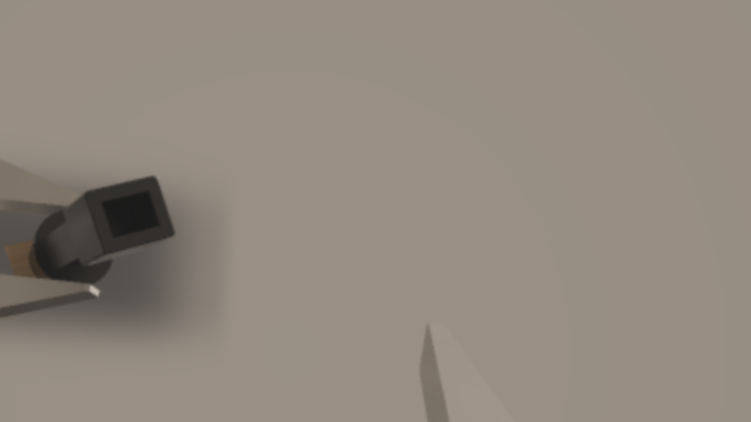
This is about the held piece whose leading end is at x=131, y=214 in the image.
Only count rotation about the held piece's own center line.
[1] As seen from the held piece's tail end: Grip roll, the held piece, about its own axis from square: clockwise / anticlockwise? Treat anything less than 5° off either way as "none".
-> Clockwise

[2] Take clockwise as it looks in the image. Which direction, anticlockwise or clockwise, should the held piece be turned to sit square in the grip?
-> Clockwise

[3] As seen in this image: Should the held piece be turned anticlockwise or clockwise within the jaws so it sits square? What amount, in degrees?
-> Clockwise, 27°

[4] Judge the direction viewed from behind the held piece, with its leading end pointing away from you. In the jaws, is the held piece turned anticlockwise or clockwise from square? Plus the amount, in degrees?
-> Clockwise, 27°
